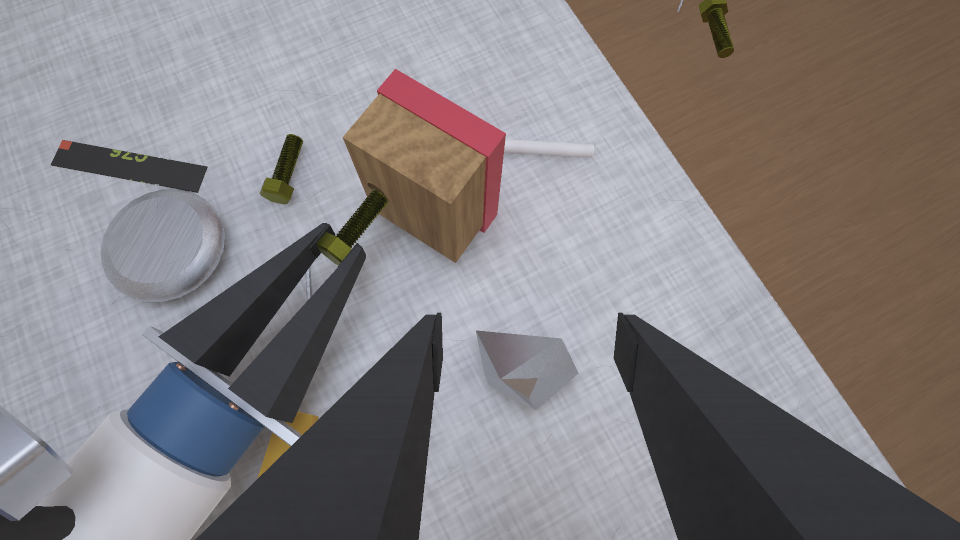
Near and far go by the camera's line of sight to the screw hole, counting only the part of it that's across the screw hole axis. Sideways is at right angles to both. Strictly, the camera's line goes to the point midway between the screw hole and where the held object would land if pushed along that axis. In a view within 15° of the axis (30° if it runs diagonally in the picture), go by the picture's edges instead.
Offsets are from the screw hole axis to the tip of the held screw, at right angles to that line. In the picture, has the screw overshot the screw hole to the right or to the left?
It has overshot to the right.

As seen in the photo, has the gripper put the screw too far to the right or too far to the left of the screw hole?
It has put it too far to the right.

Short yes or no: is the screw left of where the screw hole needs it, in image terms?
No
